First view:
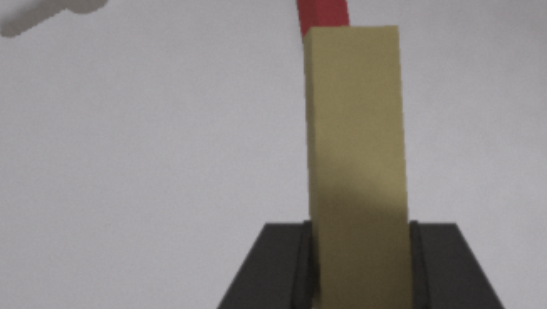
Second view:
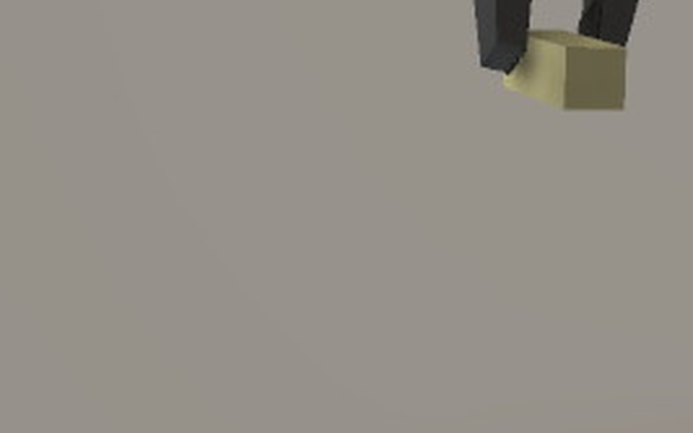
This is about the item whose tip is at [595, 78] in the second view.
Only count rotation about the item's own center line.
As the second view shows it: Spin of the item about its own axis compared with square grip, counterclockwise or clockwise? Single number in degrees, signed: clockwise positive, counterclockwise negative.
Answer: -10

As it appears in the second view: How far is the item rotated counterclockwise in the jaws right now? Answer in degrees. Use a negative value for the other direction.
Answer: 10

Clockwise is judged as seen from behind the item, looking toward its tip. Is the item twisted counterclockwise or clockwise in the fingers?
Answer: clockwise
